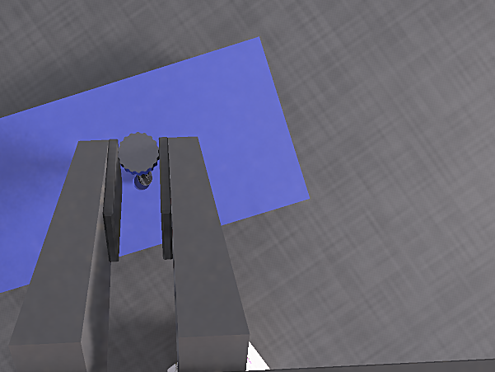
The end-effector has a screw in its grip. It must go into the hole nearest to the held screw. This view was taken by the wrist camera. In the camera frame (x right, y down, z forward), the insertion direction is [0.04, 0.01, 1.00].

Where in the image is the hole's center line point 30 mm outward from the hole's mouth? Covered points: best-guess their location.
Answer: [128, 188]
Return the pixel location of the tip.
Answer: [145, 178]
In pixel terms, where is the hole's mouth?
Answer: [141, 181]
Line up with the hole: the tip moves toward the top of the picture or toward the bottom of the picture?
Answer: Down
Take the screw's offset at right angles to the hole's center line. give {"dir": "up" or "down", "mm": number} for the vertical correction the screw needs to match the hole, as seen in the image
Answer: {"dir": "down", "mm": 0.9}
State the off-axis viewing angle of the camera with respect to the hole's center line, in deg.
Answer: 6°
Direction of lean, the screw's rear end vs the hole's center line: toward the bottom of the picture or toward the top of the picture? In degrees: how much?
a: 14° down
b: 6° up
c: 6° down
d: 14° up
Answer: d
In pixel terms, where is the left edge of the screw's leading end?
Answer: [138, 178]
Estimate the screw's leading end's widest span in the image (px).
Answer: 14 px
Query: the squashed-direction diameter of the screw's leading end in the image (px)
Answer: 14 px
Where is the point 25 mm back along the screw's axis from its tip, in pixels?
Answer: [139, 156]
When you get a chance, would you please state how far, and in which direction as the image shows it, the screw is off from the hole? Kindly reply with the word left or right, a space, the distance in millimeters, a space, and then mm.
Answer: right 1.4 mm
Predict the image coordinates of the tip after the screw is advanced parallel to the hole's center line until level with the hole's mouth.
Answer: [146, 178]
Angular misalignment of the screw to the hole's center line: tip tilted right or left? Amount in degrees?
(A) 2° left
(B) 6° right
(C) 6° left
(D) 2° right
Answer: A
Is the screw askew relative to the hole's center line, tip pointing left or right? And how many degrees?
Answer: Left, 2°
